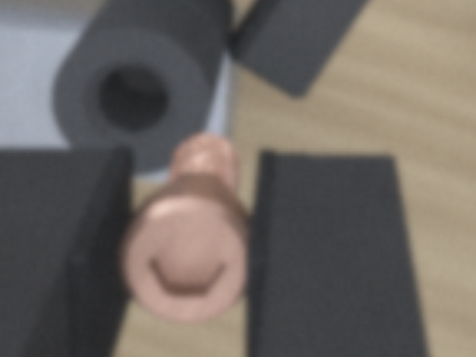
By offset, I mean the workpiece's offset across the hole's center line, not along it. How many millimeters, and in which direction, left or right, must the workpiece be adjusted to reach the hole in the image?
11 mm, left
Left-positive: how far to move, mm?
11 mm
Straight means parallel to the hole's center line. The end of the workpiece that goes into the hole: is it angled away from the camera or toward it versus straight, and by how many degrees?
Away from the camera, 7°
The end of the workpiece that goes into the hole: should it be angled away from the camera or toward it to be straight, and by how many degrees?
Toward the camera, 7°
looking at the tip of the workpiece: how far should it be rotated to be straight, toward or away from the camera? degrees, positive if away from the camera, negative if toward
-7°
